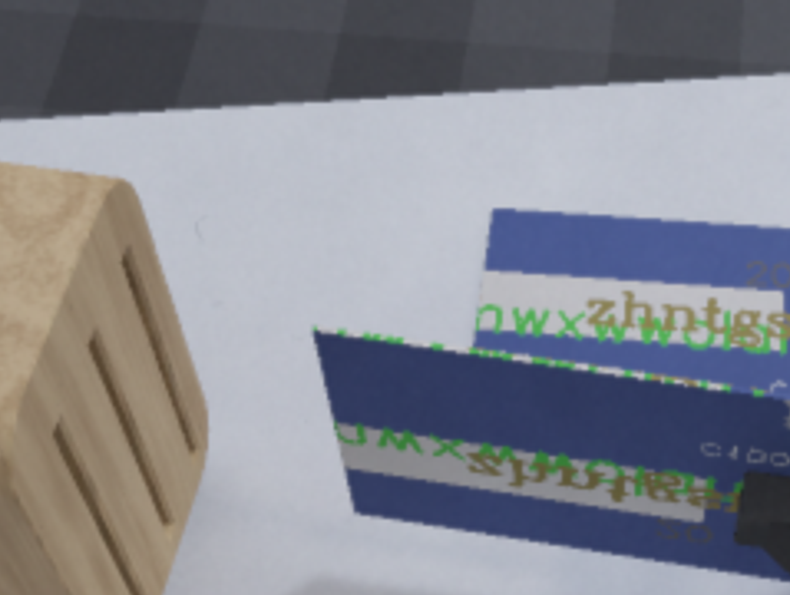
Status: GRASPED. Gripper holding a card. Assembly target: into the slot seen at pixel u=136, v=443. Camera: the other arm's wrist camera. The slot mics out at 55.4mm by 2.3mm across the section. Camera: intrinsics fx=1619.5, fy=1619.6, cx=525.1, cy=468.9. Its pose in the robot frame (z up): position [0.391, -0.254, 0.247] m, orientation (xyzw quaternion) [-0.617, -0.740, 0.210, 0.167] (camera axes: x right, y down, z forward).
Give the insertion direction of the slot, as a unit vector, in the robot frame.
[0.00, -1.00, 0.00]
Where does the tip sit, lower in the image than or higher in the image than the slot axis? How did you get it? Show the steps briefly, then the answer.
Tip at (335, 428), slot at (136, 443)
Gap along the axis ≈ 30.3 mm
Pushed straight in, it lands at (144, 399)
Its miss has a component of 45.1 px up in the image
Scale that way ≈ 6.49 px/mm
Offset = 45.1 / 6.49 = 6.9 mm
Answer: higher
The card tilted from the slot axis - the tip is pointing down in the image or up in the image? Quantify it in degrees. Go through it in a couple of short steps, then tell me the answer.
Tip at (335, 428)
50 mm back along its center line: (660, 477)
If it were straight, that would be at (660, 477)
The difference has a component of 0.0 px up in the image
At about 6.71 px/mm, that's 0.0 / 6.71 = 0.0 mm
Its back end leans asin(0.0 / 50) = 0° that way
Answer: 0°
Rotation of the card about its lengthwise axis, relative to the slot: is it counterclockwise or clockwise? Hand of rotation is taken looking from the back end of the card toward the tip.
counterclockwise
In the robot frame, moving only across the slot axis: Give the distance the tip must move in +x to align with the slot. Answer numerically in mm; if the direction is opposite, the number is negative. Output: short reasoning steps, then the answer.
Move down in the image ≈ 6.9 mm, along [0.86, 0.00, -0.50]
Move away from the camera ≈ -0.5 mm, along [-0.50, 0.00, -0.86]
x: 6.9 × 0.86 + -0.5 × -0.5 = 6.2 mm
Answer: 6.2
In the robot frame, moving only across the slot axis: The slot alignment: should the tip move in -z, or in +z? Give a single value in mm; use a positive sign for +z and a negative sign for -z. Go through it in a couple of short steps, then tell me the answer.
Move down in the image ≈ 6.9 mm, along [0.86, 0.00, -0.50]
Move away from the camera ≈ -0.5 mm, along [-0.50, 0.00, -0.86]
z: 6.9 × -0.5 + -0.5 × -0.86 = -3.0 mm
Answer: -3.0
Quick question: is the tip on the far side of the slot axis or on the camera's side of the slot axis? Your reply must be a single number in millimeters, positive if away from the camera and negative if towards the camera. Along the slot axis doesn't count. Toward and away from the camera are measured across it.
0.5
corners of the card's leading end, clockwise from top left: (314, 330), (354, 505), (352, 509), (312, 335)
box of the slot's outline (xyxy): [90, 332, 173, 536]
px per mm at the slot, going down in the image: 6.5
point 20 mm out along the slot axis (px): (261, 463)
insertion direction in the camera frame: [-0.98, -0.15, 0.10]
